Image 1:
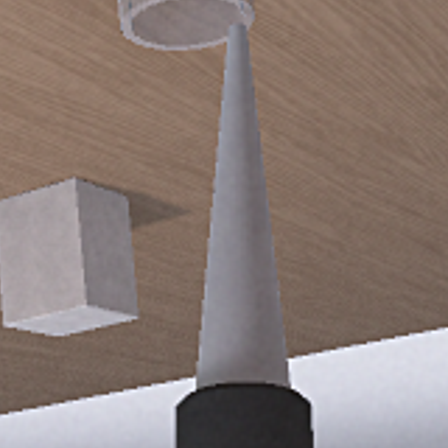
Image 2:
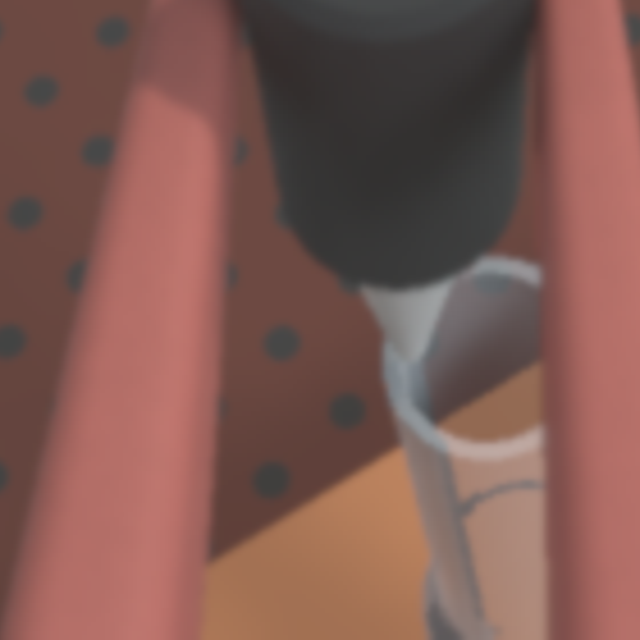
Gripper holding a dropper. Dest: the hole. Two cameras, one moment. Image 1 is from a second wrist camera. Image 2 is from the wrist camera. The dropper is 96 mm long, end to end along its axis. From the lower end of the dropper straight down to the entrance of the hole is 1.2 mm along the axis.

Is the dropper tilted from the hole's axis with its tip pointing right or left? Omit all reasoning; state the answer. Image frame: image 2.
Left
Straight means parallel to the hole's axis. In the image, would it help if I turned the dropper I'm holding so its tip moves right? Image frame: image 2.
Yes
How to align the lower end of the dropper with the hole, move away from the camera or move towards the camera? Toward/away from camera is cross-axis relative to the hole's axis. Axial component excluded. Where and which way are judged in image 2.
Towards
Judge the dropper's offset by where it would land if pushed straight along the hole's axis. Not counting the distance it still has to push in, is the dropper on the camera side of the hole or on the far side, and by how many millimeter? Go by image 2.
On the far side, 1.5 mm.
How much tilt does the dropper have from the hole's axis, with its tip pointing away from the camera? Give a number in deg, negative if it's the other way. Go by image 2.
10
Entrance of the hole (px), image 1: (187, 22)
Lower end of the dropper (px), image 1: (237, 28)
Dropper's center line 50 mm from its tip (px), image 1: (243, 430)
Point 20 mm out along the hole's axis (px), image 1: (203, 186)
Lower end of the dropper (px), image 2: (410, 347)
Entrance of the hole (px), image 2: (488, 356)
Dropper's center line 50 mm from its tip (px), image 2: (398, 156)
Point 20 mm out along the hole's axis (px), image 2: (468, 246)
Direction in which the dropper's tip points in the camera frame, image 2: [0.00, 0.47, 0.88]
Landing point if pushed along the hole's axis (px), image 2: (411, 354)
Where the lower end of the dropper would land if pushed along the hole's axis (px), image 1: (236, 18)
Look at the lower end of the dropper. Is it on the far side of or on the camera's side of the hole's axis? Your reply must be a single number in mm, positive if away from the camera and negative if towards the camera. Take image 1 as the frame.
0.5
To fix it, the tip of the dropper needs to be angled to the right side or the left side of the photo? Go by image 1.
It needs to be angled to the left side.
